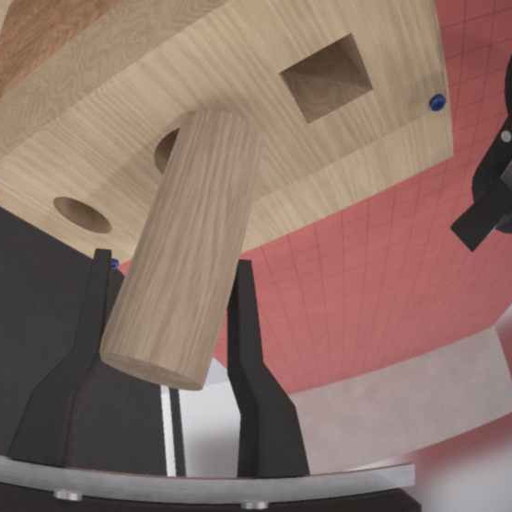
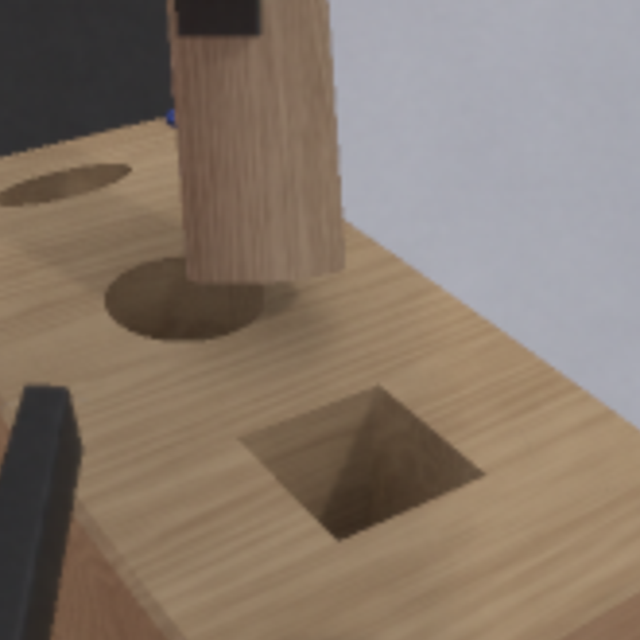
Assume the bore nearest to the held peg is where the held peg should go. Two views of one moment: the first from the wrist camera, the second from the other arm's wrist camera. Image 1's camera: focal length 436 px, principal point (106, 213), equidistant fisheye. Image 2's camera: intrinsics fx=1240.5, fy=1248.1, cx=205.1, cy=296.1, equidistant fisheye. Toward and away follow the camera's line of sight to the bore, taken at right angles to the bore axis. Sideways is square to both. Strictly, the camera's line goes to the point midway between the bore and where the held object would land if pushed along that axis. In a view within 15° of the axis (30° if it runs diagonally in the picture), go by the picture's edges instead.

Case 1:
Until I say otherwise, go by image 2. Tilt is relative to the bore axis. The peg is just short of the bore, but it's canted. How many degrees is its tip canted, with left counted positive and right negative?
-4°
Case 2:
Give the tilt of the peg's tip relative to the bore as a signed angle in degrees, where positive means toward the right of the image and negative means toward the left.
+4°
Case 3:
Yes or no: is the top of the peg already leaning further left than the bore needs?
yes
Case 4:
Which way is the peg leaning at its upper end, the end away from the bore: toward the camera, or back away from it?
Back away from it
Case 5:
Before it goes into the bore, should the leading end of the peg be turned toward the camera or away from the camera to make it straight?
away
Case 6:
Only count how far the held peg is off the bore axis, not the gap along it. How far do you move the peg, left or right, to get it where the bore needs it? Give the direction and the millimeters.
13.2 mm left
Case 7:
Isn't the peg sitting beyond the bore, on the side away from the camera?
No
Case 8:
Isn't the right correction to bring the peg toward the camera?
No
